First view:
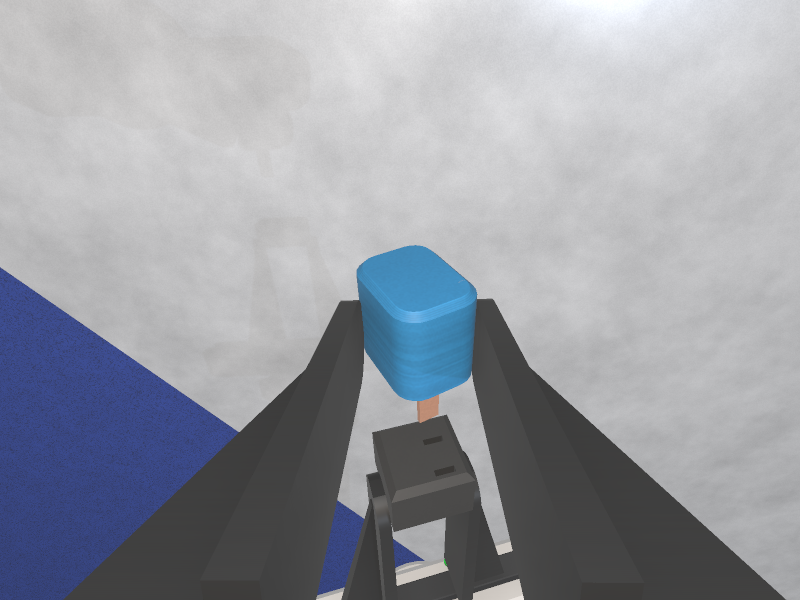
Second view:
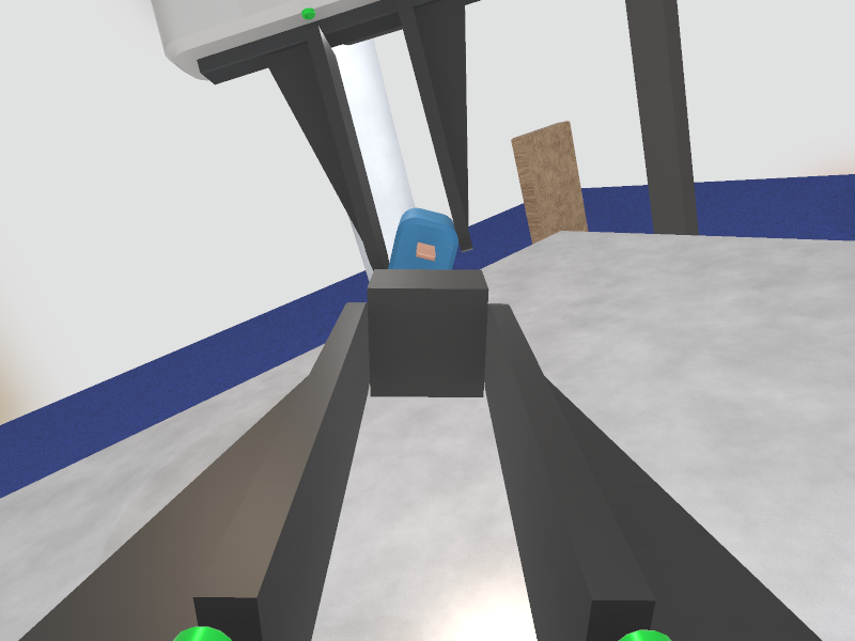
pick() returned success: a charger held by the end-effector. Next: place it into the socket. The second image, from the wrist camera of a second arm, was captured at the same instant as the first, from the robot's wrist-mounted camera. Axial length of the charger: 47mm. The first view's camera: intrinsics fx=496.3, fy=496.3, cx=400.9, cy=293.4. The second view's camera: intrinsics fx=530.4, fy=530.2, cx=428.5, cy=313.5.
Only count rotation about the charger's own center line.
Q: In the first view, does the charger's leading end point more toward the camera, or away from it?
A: Away

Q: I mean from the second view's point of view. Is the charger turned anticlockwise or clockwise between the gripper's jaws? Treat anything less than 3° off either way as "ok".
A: Clockwise

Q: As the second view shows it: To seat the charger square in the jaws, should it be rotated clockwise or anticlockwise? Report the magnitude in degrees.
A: Anticlockwise, 29°

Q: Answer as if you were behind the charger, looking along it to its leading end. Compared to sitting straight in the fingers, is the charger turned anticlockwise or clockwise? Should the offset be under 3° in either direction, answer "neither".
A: Anticlockwise
